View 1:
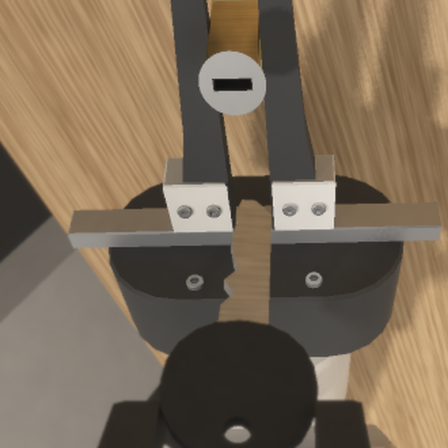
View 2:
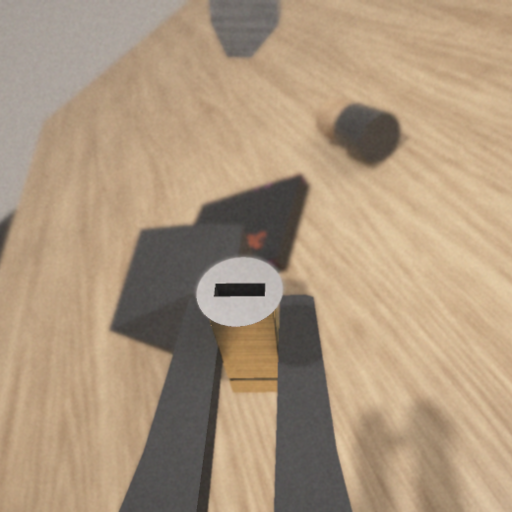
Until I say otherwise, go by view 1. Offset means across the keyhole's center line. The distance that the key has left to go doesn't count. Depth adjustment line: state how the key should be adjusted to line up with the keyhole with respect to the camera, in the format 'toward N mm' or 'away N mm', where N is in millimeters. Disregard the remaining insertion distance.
away 2 mm
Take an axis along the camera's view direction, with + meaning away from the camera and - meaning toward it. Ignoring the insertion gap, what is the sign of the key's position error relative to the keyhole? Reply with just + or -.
-
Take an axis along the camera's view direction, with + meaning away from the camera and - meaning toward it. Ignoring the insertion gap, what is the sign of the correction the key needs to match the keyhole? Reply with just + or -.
+
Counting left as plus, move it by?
4 mm
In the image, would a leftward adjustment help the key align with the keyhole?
Yes
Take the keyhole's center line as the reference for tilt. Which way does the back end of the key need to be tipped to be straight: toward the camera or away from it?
The back end needs to be tipped toward the camera.
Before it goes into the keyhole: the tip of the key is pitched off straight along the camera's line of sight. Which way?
Toward the lens
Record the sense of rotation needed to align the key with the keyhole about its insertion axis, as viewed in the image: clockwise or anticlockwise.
anticlockwise
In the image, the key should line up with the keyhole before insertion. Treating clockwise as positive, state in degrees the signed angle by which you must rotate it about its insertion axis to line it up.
-6°
